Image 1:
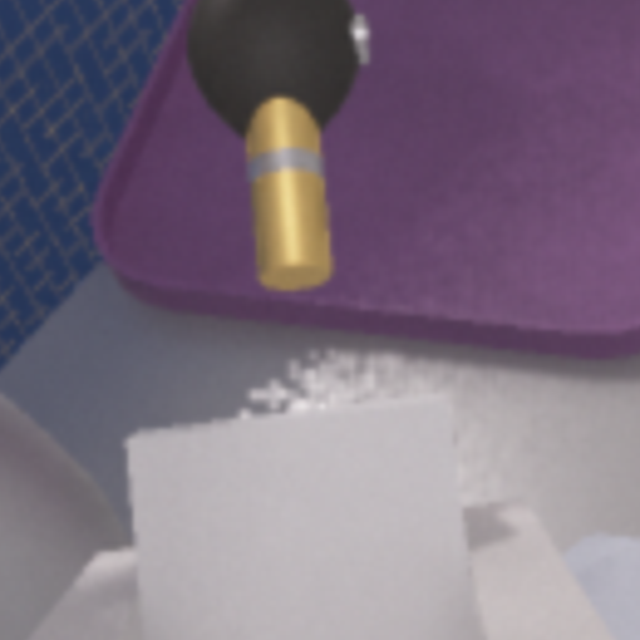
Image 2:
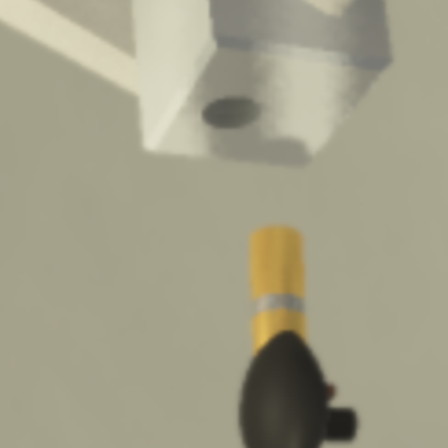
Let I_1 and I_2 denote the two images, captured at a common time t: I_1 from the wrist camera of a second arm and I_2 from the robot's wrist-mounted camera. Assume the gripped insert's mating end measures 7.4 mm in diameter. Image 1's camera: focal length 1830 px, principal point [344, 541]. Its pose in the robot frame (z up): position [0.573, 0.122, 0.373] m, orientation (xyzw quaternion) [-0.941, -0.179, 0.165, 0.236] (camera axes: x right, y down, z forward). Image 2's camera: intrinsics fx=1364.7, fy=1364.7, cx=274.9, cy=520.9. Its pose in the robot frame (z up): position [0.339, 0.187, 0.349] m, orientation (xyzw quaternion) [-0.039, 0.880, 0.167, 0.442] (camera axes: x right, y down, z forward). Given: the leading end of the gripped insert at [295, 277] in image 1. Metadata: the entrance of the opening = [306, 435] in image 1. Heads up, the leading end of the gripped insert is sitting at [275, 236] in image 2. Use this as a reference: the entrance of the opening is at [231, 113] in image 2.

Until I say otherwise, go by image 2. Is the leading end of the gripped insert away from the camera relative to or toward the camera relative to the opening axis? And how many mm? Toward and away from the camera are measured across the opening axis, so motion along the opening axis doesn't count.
away, 2.4 mm
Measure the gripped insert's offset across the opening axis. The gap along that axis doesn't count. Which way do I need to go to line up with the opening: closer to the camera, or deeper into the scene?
Closer to the camera.
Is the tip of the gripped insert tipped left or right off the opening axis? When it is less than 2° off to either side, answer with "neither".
right
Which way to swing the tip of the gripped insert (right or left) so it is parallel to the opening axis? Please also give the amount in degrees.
left, 3°
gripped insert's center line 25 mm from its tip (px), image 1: [274, 44]
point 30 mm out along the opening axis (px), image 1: [273, 145]
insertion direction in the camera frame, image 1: [0.11, 0.96, -0.25]
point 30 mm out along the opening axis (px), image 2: [251, 315]
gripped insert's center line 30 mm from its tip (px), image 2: [284, 446]
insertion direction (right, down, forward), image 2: [-0.10, -0.97, 0.23]
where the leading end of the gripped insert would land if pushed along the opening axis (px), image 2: [263, 119]
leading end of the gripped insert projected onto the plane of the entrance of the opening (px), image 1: [315, 449]
